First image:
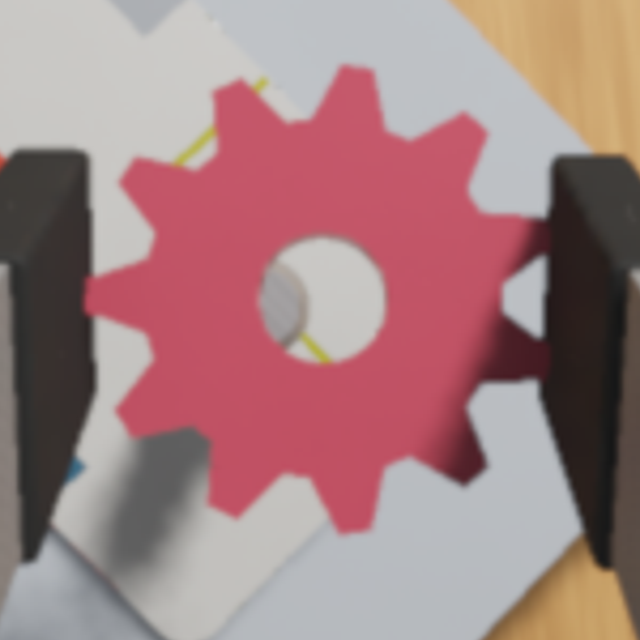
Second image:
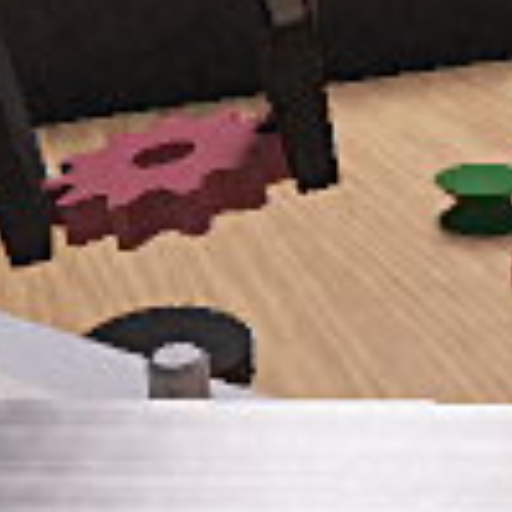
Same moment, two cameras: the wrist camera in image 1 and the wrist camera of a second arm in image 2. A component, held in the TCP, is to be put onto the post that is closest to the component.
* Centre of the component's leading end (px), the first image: [322, 301]
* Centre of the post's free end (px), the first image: [262, 306]
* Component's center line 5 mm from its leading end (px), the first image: [322, 298]
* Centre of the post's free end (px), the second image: [176, 354]
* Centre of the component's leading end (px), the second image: [173, 194]
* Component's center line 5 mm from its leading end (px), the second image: [166, 170]
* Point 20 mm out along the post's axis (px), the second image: [166, 258]
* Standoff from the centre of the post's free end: 33.1 mm
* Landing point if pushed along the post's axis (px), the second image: [189, 356]
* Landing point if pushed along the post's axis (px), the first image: [282, 317]

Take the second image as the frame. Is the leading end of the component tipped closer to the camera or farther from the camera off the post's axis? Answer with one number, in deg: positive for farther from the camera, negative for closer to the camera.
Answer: 0.9

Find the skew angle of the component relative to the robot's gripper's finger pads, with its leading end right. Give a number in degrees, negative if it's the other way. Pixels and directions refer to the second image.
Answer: 0.0

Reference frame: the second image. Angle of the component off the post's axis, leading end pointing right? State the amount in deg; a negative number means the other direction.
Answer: 8.2

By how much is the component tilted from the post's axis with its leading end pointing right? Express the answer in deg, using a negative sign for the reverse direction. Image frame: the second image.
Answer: 8.2

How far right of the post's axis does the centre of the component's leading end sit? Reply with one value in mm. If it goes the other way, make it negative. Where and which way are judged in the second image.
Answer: 2.5

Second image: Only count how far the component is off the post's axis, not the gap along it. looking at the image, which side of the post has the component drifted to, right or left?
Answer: right
